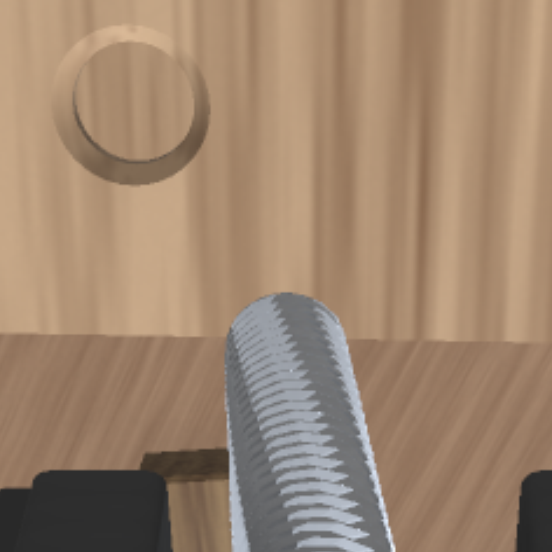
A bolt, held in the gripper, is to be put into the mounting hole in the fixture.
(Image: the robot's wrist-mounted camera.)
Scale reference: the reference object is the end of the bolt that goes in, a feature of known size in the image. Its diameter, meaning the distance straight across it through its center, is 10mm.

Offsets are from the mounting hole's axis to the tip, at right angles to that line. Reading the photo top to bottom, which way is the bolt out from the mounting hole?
Toward the bottom
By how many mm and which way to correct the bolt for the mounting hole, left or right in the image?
14.0 mm left
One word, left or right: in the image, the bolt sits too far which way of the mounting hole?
right
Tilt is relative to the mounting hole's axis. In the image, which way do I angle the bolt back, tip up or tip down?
Tip down
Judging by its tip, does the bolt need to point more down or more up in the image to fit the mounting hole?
down
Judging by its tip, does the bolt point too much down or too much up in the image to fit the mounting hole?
up
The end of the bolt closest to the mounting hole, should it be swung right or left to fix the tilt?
It should be swung right.
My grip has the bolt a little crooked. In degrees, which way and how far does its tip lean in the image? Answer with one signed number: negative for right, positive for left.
6°
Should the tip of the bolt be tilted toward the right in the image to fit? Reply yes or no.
yes
